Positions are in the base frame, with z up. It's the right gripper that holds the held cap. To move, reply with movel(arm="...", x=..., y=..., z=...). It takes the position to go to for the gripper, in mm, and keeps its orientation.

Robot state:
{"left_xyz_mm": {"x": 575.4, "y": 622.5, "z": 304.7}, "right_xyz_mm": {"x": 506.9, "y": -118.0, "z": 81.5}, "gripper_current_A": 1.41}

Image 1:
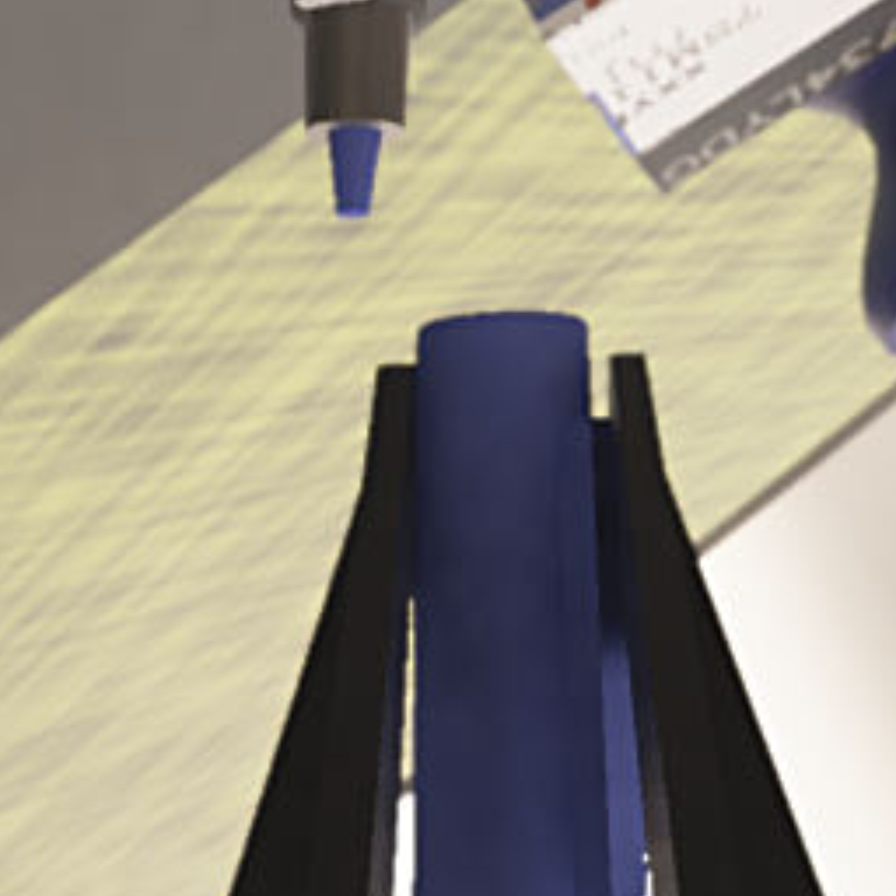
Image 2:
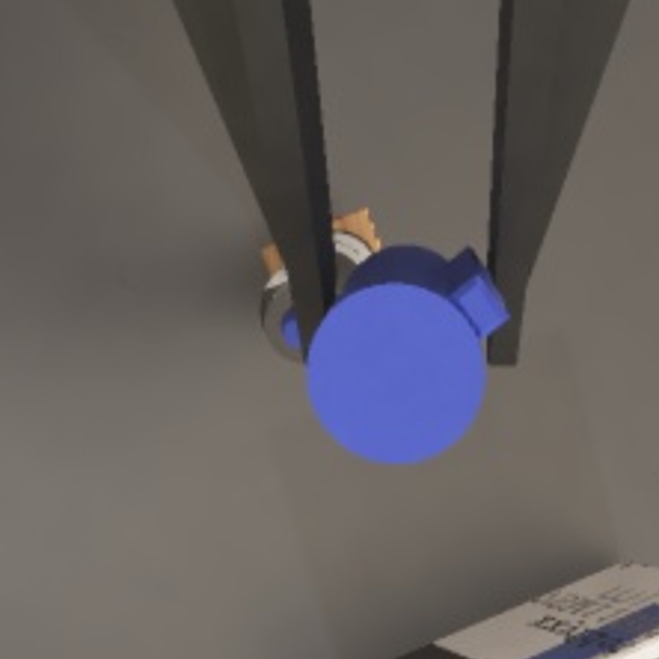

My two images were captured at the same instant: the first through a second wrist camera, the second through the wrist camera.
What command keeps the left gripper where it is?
movel(arm="left", x=575.4, y=622.5, z=304.7)
